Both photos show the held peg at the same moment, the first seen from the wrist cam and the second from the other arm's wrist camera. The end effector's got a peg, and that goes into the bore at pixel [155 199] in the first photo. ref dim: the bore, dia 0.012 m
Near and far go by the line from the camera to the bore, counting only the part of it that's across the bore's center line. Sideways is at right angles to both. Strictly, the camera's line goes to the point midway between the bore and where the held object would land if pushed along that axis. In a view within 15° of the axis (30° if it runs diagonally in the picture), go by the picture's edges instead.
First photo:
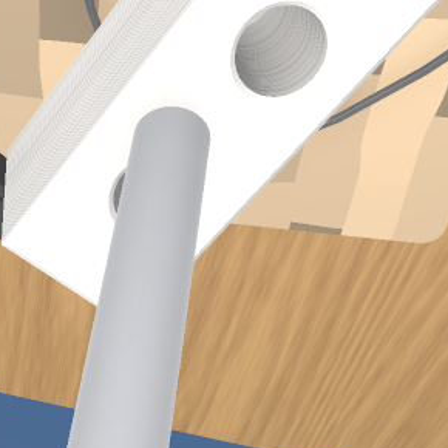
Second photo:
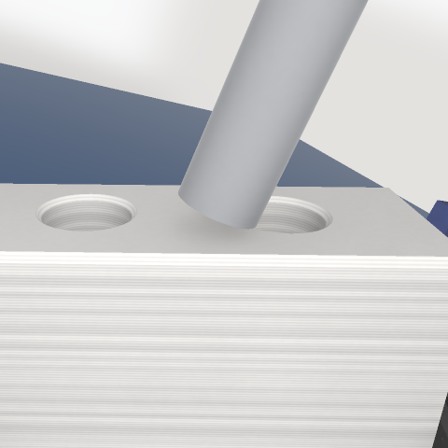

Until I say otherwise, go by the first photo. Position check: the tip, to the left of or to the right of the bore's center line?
Right

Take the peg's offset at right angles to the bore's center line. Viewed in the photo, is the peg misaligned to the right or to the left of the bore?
Right

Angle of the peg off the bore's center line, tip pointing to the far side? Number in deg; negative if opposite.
-13

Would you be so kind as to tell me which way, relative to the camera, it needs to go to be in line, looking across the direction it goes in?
Away from the camera

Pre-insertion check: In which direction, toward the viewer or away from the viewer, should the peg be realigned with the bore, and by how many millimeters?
Away from the viewer, 9.2 mm
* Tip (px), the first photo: x=171, y=138
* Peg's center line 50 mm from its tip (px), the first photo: x=120, y=432
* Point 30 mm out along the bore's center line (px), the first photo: x=180, y=304
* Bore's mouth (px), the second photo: x=279, y=213
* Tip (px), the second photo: x=217, y=207
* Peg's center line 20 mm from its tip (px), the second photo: x=291, y=47
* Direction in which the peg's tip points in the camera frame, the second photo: [-0.35, 0.86, 0.37]
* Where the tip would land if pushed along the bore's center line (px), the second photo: x=216, y=227
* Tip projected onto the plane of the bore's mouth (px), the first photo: x=169, y=131
